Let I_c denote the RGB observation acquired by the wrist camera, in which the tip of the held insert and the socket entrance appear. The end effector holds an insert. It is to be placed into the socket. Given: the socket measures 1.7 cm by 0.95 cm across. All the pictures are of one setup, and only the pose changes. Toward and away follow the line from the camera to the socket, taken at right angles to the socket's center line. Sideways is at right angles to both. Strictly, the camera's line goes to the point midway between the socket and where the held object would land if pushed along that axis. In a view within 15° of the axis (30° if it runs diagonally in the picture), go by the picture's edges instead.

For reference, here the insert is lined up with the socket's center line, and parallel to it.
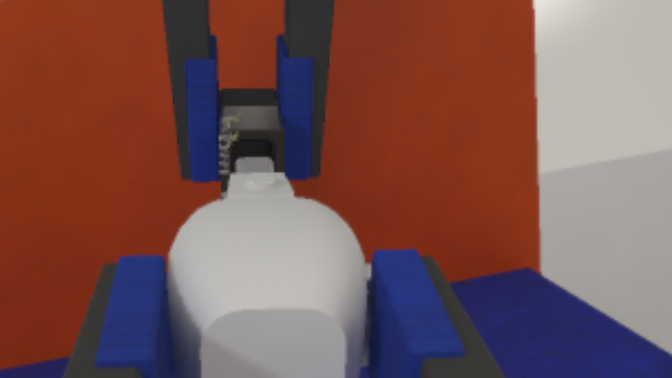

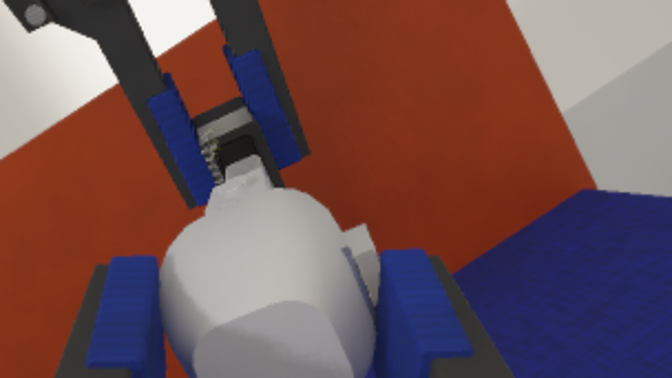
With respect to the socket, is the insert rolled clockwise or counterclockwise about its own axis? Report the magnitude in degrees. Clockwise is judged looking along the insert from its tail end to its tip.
counterclockwise, 1 degree

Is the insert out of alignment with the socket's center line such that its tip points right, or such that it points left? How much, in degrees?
right, 7 degrees

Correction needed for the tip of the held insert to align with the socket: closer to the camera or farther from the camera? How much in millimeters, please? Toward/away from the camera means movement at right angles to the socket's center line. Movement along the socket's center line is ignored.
farther, 0.3 mm

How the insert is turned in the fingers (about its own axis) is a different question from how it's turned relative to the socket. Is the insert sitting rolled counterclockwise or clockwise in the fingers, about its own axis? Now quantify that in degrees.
counterclockwise, 23 degrees
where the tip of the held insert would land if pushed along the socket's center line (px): [247, 173]

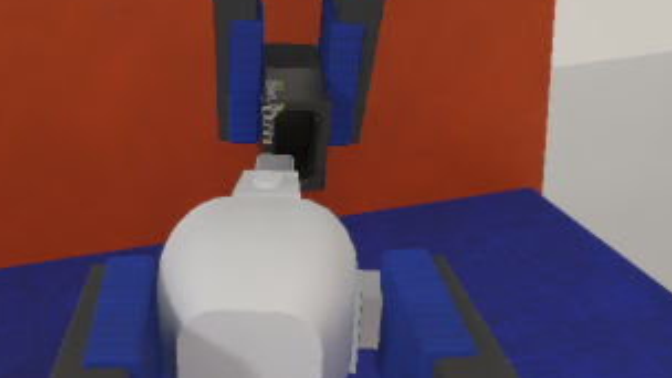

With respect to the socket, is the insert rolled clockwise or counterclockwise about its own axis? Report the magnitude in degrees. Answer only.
counterclockwise, 2 degrees

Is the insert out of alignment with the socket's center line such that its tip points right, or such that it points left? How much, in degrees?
right, 5 degrees

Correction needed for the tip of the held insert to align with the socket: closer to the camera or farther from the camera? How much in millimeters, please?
closer, 4.3 mm

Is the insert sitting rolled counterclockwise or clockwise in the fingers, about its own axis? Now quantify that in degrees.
0 degrees
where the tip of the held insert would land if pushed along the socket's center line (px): [273, 168]

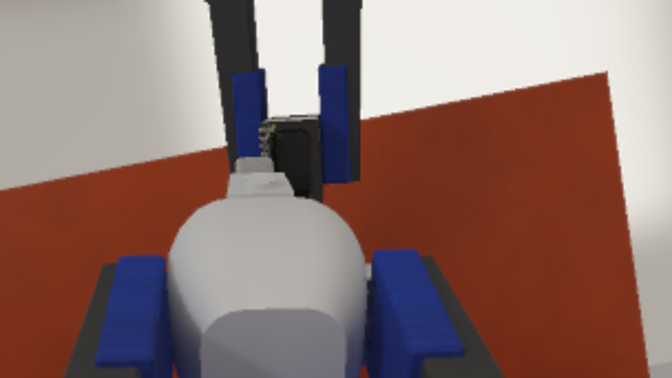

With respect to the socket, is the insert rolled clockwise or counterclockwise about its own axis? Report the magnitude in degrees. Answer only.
clockwise, 4 degrees

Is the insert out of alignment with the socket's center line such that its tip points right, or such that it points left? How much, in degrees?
left, 7 degrees

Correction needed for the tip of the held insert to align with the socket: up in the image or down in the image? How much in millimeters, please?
up, 2.7 mm

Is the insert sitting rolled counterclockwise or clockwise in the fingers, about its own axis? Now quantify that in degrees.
0 degrees
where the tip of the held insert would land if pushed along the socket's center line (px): [263, 177]

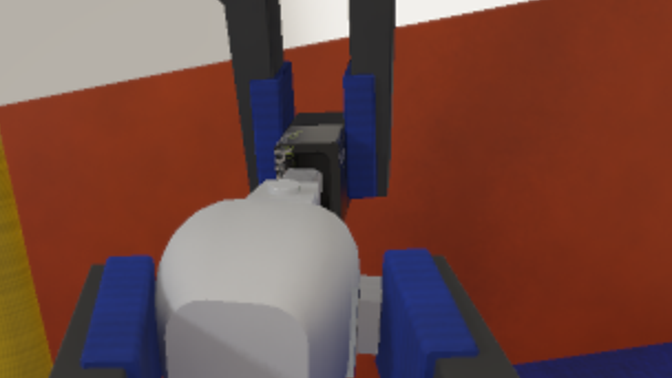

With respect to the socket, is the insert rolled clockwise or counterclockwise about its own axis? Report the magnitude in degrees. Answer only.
clockwise, 4 degrees

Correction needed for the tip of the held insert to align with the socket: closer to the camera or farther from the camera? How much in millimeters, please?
farther, 0.1 mm

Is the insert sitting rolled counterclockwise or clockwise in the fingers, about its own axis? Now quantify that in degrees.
0 degrees
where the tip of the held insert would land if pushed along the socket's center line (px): [308, 190]

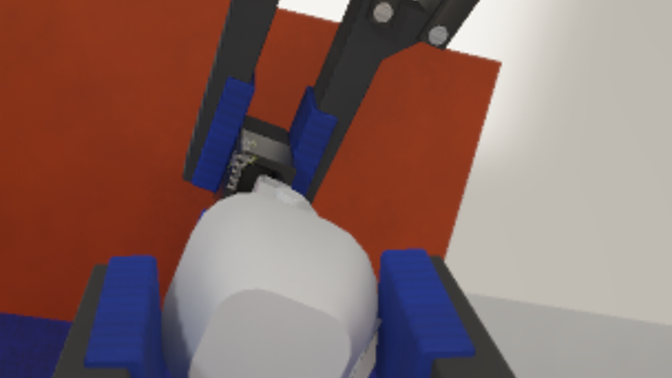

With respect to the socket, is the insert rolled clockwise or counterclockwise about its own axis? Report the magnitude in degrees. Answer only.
clockwise, 3 degrees

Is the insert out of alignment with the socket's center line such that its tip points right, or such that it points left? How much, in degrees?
right, 1 degree

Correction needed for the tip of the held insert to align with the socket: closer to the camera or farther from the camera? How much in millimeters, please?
farther, 4.9 mm

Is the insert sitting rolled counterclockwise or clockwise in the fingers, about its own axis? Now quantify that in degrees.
clockwise, 24 degrees
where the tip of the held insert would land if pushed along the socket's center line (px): [260, 181]

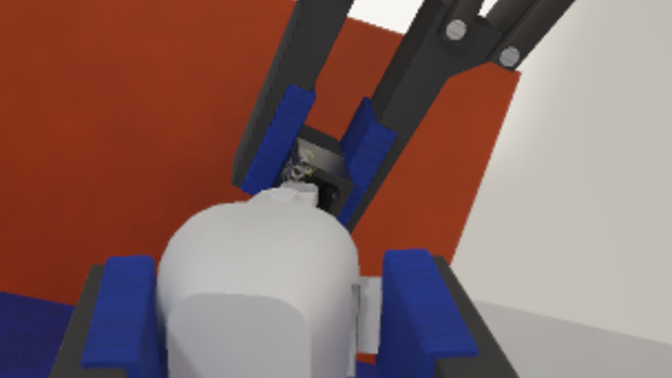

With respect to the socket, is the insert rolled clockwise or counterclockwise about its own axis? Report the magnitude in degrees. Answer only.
counterclockwise, 25 degrees

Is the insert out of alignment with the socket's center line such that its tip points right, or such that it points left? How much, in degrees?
right, 9 degrees

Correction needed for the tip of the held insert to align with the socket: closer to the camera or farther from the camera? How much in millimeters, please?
farther, 5.4 mm

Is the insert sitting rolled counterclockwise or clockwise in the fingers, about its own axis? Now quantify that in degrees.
clockwise, 1 degree
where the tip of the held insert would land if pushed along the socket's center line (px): [295, 193]
